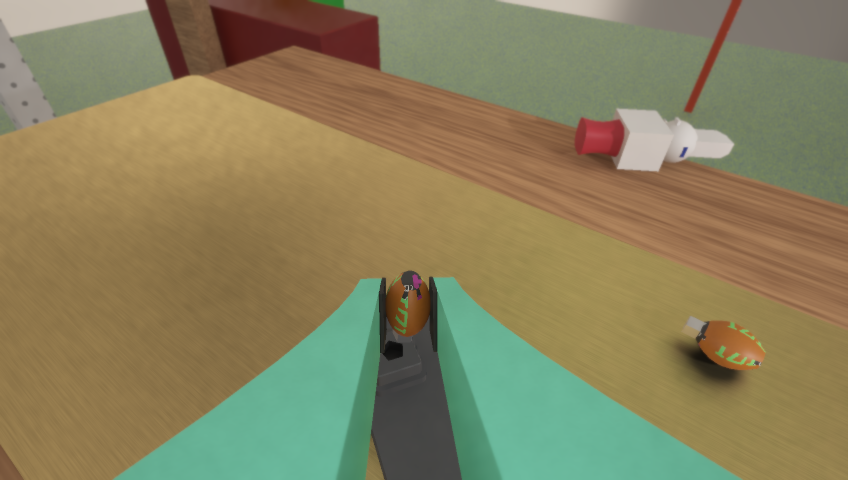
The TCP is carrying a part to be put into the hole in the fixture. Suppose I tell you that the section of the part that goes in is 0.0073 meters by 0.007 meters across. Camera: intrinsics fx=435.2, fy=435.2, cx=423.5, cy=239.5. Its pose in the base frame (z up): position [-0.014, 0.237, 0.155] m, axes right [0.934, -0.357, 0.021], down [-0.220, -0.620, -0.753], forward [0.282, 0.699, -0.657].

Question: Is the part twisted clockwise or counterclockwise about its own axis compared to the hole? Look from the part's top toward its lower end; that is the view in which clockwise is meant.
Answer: clockwise
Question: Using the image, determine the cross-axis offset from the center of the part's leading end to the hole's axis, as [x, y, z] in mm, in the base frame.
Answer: [-3.2, 2.9, 0.0]
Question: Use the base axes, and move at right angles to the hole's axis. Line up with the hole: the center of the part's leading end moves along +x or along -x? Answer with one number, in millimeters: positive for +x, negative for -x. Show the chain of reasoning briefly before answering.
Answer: Move right ≈ -3.9 mm, along [0.96, -0.29, 0.00]
Move to the far side ≈ 1.8 mm, along [0.29, 0.96, 0.00]
x: -3.9 × 0.96 + 1.8 × 0.29 = -3.2 mm
Answer: -3.2
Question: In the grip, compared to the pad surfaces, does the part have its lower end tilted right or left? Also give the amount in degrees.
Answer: left, 6°
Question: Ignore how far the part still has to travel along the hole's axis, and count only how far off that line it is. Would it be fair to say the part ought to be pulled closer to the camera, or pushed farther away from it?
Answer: pushed
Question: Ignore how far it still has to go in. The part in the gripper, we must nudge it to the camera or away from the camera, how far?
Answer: Away from the camera, 1.8 mm.
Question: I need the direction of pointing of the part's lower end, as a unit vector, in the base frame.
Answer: [-0.11, 0.00, -0.99]
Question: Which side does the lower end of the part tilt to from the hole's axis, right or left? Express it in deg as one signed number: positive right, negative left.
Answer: -6
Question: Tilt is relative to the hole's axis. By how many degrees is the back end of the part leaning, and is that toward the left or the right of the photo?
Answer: 6°, toward the right.
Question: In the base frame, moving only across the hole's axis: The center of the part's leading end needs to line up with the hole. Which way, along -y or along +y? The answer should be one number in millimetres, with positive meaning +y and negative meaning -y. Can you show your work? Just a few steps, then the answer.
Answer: Move right ≈ -3.9 mm, along [0.96, -0.29, 0.00]
Move to the far side ≈ 1.8 mm, along [0.29, 0.96, 0.00]
y: -3.9 × -0.29 + 1.8 × 0.96 = 2.9 mm
Answer: 2.9
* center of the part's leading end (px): (403, 335)
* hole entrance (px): (392, 350)
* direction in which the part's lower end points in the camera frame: [-0.12, 0.77, 0.62]
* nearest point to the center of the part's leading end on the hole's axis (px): (391, 331)
